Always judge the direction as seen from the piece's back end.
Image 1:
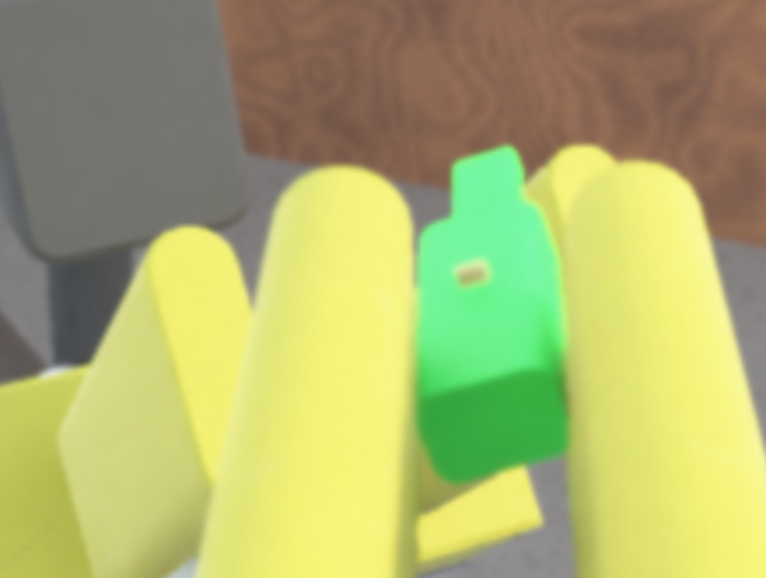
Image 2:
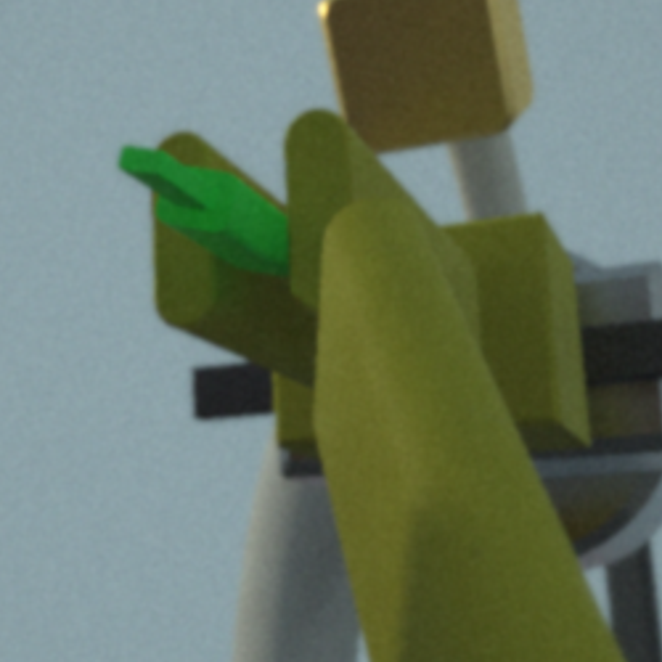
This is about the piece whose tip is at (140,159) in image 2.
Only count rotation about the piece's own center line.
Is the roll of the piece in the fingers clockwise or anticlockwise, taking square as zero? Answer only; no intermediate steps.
Anticlockwise
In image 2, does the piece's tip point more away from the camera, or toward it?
Toward
